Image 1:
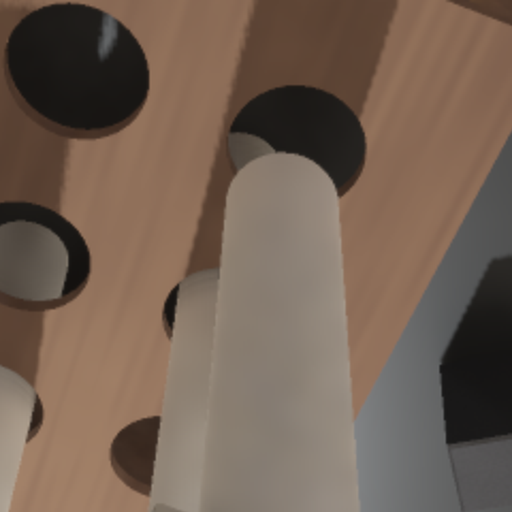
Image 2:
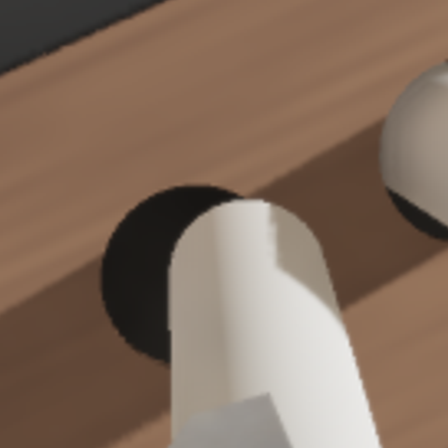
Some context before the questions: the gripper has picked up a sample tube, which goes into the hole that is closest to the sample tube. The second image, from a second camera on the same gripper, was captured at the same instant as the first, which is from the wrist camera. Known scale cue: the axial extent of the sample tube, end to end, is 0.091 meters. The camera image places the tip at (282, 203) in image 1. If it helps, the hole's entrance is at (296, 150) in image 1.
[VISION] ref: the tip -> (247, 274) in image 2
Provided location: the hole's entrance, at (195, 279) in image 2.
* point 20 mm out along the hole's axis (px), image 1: (293, 238)
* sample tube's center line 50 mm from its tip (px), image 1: (280, 421)
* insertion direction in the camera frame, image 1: [0.02, -0.71, 0.71]
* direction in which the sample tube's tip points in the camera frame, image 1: [-0.01, -0.60, 0.80]
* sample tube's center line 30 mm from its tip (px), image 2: (262, 372)
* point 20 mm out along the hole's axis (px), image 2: (225, 321)
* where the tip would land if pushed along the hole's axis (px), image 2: (237, 262)
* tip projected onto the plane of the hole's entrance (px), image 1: (283, 177)
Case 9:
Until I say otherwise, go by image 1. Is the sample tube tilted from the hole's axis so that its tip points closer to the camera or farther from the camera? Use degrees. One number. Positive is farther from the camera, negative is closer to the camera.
+7.7
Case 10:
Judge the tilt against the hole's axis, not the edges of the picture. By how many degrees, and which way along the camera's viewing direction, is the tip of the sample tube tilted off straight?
7.7° away from the camera
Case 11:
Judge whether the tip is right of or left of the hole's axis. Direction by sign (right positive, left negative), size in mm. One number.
-1.5
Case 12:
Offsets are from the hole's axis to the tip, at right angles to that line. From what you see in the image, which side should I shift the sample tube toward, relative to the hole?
The right
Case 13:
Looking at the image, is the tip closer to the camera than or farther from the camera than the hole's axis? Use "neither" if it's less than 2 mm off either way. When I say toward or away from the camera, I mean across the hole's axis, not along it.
farther
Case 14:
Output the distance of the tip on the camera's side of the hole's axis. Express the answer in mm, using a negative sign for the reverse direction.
-4.0
